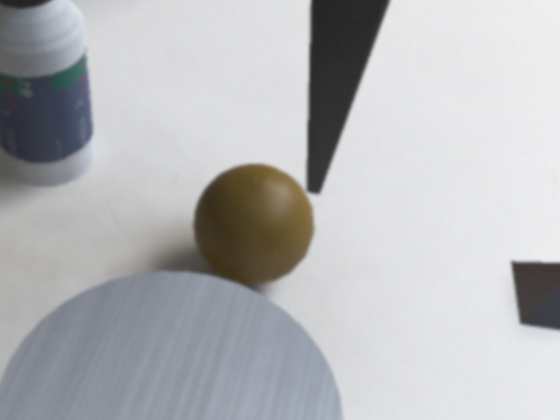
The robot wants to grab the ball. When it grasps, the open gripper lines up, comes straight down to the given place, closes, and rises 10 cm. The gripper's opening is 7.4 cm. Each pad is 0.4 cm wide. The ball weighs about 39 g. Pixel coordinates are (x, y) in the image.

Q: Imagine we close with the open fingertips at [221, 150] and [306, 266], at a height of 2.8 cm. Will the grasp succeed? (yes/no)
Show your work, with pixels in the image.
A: Way in: clear.
The fingers overlap it by 2.2 cm from their tips.
Width at the pads: 4.8 cm
Once gripped, the pads press on it about 15° from head-on.
Weight: about 39 g
Center of mass: [253, 224], 0.7 cm horizontally from the middle of where it's gripped
The pads can hold that.
Answer: yes
